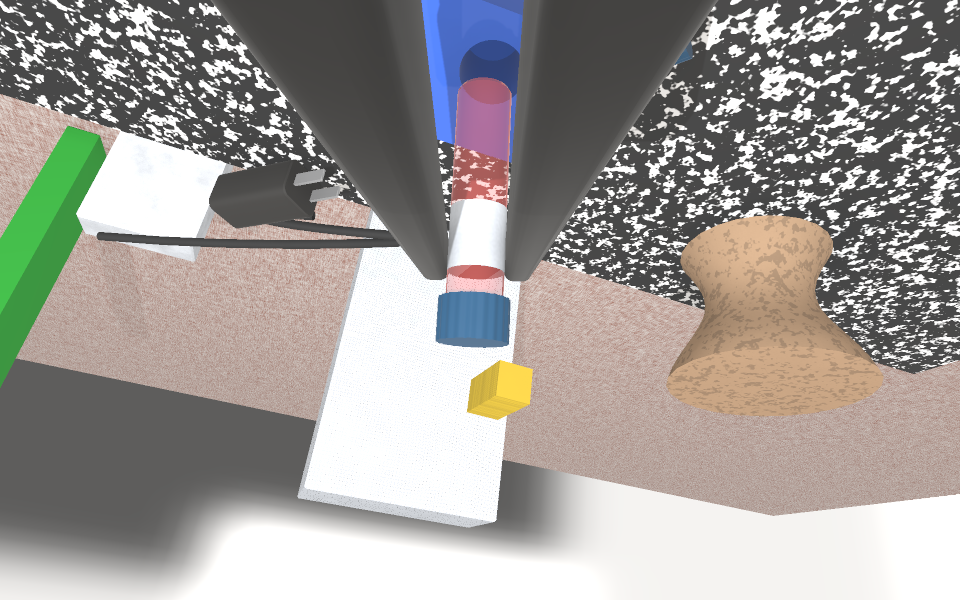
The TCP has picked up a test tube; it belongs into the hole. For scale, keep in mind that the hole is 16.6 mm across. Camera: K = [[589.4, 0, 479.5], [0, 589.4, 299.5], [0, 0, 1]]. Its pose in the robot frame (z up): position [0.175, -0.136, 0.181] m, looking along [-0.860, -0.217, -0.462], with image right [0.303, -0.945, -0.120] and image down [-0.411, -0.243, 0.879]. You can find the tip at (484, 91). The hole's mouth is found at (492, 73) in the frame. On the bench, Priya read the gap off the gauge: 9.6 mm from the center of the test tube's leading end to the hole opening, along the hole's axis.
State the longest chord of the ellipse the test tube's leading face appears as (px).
48
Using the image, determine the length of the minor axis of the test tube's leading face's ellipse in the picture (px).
26
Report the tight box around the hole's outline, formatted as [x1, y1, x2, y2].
[459, 40, 525, 104]
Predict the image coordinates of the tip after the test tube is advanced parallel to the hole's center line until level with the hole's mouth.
(485, 73)
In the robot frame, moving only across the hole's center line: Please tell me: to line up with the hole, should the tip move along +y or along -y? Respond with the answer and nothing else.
-y
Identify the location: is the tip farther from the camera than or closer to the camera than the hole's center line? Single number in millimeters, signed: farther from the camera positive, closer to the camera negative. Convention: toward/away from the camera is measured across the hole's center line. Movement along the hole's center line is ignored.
+0.1
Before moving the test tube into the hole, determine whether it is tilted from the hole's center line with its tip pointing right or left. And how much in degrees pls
1 degree right
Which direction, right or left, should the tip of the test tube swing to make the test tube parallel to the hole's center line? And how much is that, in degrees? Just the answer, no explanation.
1 degree left
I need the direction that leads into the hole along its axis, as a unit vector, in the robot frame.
[-0.31, 0.00, -0.95]
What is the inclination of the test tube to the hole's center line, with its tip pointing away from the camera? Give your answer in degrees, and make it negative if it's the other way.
-33
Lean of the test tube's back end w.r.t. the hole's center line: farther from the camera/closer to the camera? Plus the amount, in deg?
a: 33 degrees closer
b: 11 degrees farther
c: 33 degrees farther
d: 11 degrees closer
c
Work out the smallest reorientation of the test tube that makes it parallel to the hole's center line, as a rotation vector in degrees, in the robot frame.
[-9, 32, 3]
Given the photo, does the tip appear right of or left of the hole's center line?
Left
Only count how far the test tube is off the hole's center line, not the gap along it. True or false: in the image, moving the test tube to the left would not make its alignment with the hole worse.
False
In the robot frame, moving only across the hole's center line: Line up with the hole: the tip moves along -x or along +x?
+x
